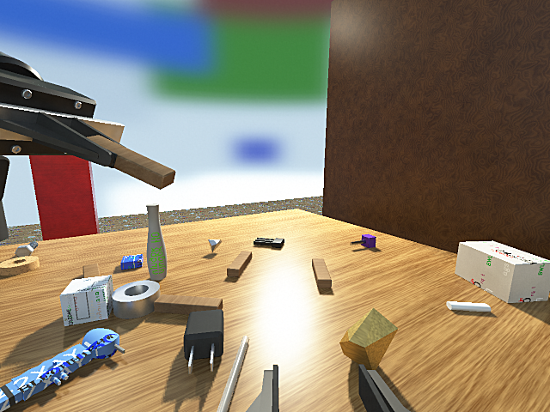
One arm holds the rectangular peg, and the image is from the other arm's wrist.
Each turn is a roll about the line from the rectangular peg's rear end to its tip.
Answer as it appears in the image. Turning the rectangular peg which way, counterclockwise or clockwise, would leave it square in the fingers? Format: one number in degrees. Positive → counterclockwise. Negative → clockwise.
-14
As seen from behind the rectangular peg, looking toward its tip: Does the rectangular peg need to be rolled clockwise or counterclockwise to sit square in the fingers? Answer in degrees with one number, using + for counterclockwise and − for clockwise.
14
